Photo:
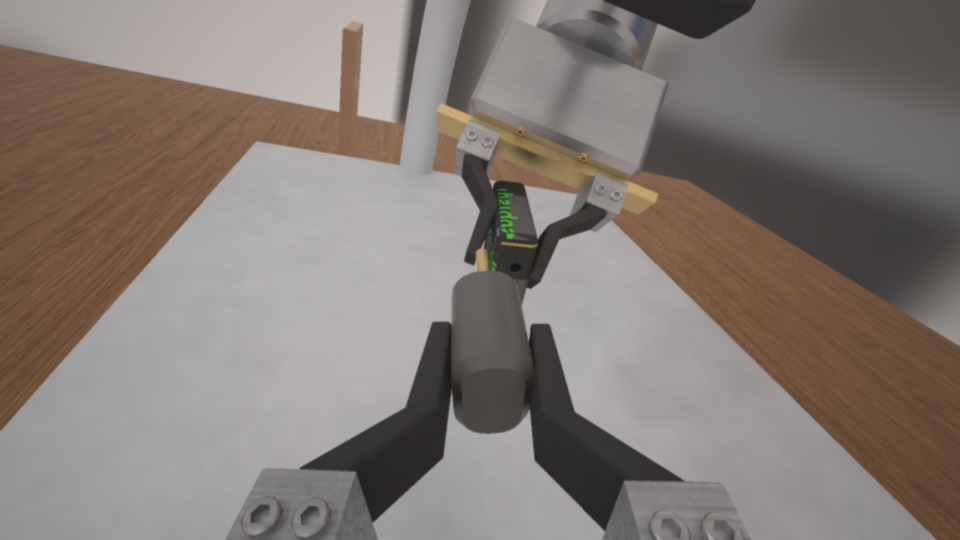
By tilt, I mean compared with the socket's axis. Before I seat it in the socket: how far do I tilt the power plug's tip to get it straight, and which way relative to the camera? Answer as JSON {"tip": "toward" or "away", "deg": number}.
{"tip": "away", "deg": 4}
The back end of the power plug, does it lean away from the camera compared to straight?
Yes
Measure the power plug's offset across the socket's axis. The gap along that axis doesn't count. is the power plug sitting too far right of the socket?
no
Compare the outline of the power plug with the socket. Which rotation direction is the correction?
Clockwise
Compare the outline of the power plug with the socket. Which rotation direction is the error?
Counterclockwise
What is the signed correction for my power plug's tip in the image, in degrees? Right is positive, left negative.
2°
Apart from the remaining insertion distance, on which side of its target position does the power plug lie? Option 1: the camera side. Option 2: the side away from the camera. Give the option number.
1
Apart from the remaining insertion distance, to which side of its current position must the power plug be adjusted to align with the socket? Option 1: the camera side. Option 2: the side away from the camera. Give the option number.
2
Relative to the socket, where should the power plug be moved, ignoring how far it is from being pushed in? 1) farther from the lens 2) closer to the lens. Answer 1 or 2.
1
